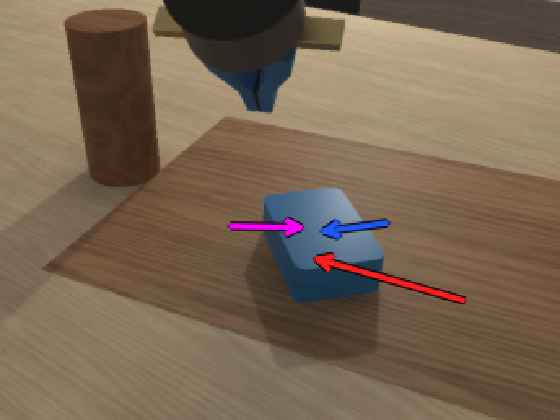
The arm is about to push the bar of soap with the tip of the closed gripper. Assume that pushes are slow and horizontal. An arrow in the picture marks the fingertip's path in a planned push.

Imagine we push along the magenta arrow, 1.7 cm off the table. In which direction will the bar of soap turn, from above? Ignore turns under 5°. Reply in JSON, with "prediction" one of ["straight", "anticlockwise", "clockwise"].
{"prediction": "clockwise"}
